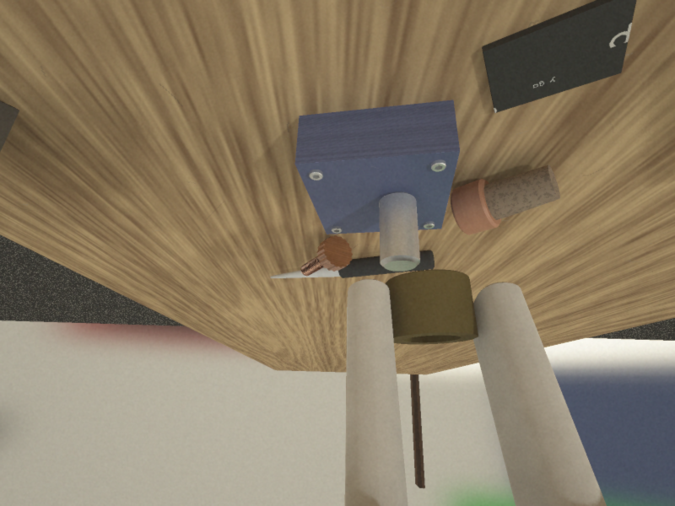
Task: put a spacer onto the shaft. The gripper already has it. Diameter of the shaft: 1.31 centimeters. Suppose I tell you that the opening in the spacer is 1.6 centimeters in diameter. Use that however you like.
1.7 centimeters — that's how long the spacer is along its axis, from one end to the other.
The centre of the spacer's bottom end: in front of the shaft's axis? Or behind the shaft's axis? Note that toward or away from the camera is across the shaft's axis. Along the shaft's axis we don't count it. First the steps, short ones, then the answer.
Leading end at (426, 282), shaft at (400, 266)
Gap along the axis ≈ 7.2 mm
Pushed straight on, it lands at (424, 260)
Its miss has a component of 4.6 px toward the viewer
Scale that way ≈ 1.07 px/mm
Offset = 4.6 / 1.07 = 4.3 mm
Answer: in front
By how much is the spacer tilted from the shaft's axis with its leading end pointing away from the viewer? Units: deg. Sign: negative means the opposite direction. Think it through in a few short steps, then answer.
If it were straight, the spacer would be seen about 73° from end-on
It's seen about 74° from end-on
Its back end leans 74 - 73 = 1° away from the viewer, so its leading end points toward the viewer
Answer: -1
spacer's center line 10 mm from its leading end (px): (429, 314)
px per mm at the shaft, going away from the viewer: 1.0
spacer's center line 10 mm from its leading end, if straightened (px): (428, 314)
